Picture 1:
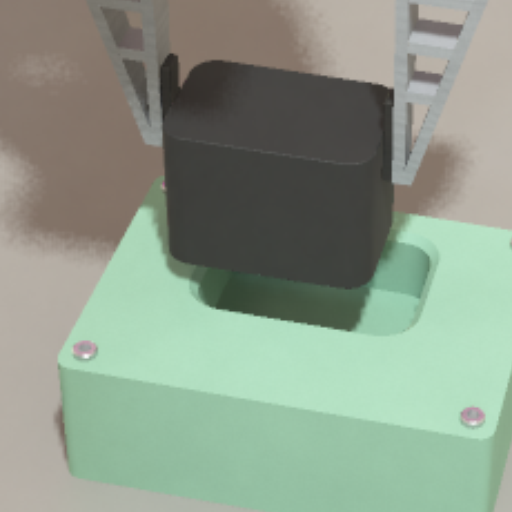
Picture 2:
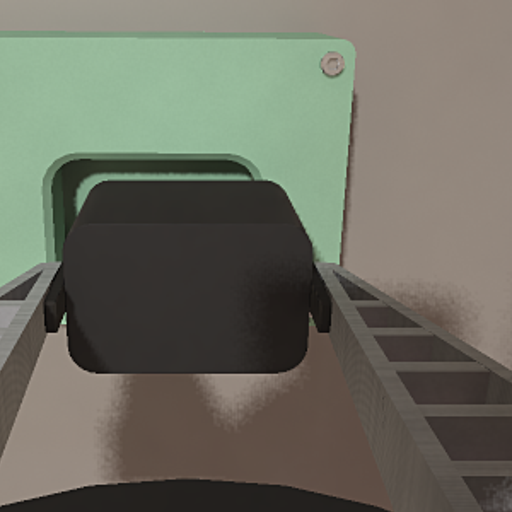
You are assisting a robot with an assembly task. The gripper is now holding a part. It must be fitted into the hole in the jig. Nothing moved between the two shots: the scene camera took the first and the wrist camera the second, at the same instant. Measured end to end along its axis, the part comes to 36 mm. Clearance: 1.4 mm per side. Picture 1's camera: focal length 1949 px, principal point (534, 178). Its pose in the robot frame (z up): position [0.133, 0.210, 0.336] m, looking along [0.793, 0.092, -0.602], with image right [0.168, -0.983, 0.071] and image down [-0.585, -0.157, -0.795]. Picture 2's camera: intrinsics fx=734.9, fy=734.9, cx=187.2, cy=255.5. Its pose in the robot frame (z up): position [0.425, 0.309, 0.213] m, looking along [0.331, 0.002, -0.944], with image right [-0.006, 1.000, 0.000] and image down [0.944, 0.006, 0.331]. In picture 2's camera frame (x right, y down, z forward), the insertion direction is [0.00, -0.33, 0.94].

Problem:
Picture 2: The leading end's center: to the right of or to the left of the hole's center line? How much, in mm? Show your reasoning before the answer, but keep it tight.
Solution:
Leading end at (187, 244), hole at (153, 229)
Gap along the axis ≈ 8.1 mm
Pushed straight in, it lands at (187, 234)
Its miss has a component of 34.0 px to the right
Scale that way ≈ 3.93 px/mm
Offset = 34.0 / 3.93 = 8.7 mm
Answer: 8.7 mm right
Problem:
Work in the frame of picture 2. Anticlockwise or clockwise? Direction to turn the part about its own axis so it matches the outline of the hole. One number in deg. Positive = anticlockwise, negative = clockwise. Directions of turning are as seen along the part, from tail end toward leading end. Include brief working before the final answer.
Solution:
Across its leading end, its midline runs from (87, 244) to (287, 244)
Matched to the hole, that would run from (87, 243) to (287, 244)
So it's rolled about 0°
Answer: 0
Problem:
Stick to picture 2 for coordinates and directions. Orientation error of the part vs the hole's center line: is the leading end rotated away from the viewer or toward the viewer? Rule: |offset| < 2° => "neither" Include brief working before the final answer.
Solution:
If it were straight, the part would be seen about 18° from end-on
It's seen about 18° from end-on
Its tail end leans 18 - 18 = 0°
Answer: neither
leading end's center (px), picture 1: (282, 234)
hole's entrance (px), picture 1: (316, 269)
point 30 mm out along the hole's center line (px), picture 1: (316, 169)
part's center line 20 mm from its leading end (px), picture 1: (281, 166)
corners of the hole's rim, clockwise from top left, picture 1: (232, 208), (437, 242), (405, 335), (189, 298)
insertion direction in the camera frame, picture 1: [-0.07, 0.80, 0.60]
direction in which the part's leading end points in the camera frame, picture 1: [-0.07, 0.80, 0.60]
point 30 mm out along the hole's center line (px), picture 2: (147, 270)
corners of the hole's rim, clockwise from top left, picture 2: (48, 160), (257, 161), (252, 293), (55, 292)
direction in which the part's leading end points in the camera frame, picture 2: [0.00, -0.33, 0.94]
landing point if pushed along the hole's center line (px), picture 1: (282, 260)
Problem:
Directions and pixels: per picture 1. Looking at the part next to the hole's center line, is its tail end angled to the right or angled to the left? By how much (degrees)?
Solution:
0°
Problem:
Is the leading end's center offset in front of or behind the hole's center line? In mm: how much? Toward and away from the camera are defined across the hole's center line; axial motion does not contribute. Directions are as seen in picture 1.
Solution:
3.5 mm behind
